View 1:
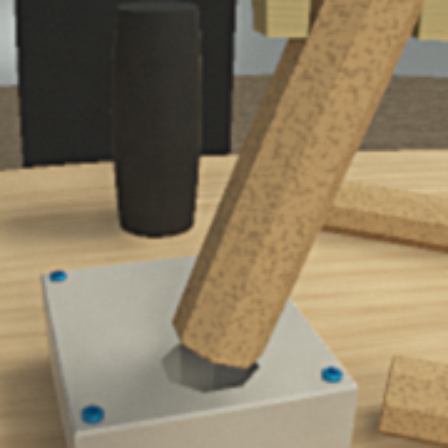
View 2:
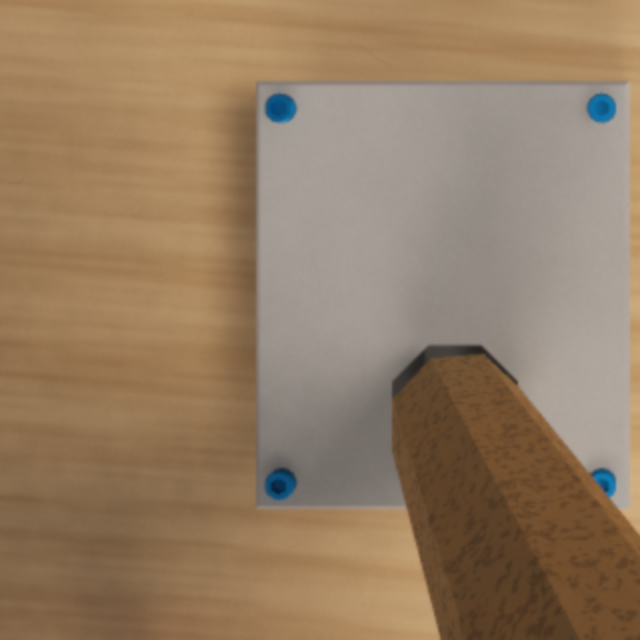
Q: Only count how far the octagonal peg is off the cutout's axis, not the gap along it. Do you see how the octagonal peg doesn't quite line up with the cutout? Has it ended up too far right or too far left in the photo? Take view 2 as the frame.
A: It's ended up too far right.
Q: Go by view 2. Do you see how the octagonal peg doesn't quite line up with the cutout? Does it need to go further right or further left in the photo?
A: It needs to go further left.
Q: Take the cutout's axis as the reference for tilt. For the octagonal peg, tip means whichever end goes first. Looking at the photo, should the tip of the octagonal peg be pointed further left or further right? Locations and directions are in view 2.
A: It should be pointed further right.
